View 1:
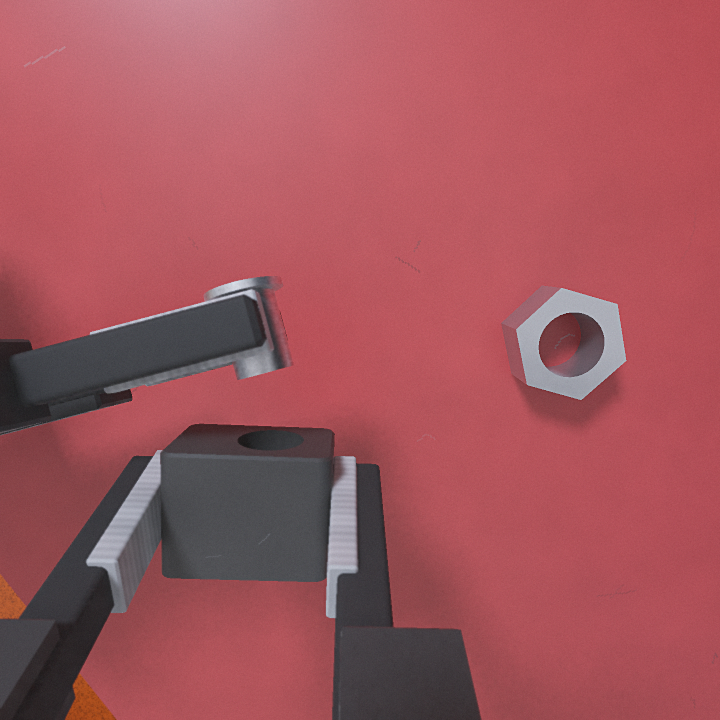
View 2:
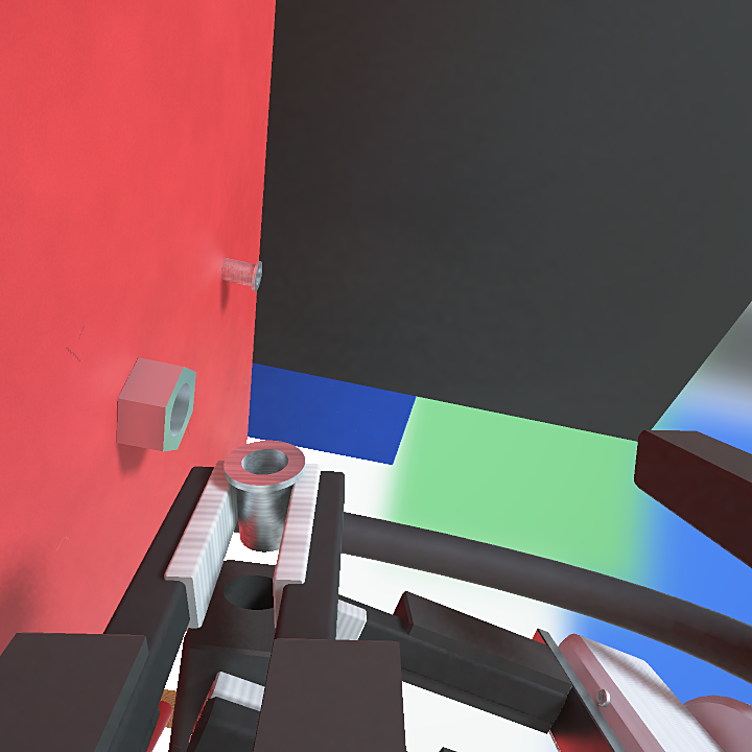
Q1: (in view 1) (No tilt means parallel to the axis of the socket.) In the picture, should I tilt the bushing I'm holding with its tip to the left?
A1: Yes

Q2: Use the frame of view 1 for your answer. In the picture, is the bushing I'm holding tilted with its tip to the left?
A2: No

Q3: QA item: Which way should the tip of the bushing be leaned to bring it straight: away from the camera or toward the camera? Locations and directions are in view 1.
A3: The tip should be leaned 10° away from the camera.

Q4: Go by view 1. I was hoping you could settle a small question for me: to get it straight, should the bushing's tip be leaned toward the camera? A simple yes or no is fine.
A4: No

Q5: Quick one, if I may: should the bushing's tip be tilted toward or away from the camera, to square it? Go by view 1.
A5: Away

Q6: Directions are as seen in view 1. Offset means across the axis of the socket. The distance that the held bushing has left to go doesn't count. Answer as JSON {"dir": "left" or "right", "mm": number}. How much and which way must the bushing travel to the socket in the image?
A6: {"dir": "right", "mm": 2}

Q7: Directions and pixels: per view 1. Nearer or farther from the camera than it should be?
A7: nearer

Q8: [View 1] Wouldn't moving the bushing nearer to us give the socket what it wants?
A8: No

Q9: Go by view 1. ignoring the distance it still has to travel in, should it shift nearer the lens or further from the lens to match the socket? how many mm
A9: further from the lens, 1 mm
